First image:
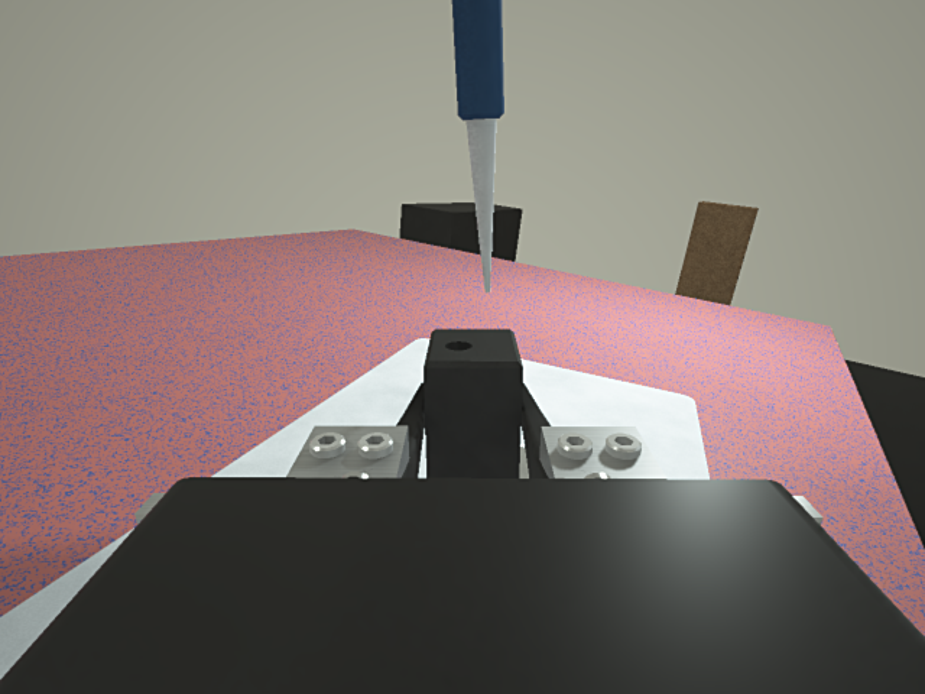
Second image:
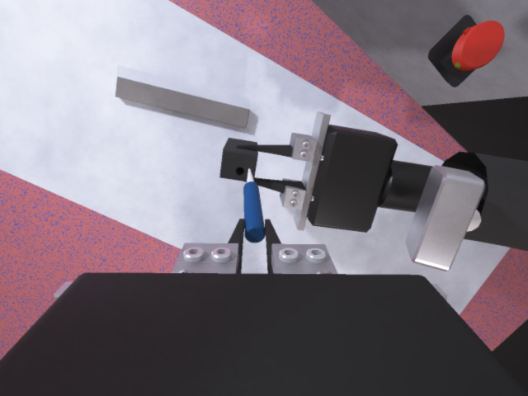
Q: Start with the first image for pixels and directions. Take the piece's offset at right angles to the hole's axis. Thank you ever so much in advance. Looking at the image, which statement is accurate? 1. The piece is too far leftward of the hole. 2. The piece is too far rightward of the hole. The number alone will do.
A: 2
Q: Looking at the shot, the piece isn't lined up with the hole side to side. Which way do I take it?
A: Left
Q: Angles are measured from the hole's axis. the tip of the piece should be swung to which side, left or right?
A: left
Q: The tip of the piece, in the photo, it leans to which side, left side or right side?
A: right
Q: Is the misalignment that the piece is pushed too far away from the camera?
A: No
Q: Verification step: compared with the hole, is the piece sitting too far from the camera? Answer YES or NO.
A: NO
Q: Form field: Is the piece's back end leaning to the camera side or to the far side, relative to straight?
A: The back end leans 3° to the camera side.
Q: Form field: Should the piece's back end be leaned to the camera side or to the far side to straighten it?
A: The back end should be leaned 3° to the far side.
